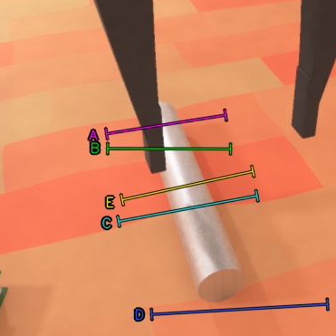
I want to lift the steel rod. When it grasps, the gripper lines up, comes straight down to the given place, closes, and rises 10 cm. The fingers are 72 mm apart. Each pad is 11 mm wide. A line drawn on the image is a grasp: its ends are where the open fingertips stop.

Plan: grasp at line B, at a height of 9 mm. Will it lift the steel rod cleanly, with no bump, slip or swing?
No
